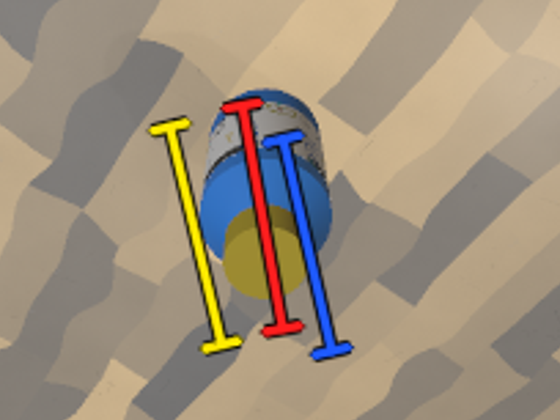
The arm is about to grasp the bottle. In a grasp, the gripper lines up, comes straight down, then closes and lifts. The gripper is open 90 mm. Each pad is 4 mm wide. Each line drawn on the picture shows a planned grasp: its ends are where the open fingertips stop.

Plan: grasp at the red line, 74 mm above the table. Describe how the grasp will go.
It's held firmly, and lifts cleanly.
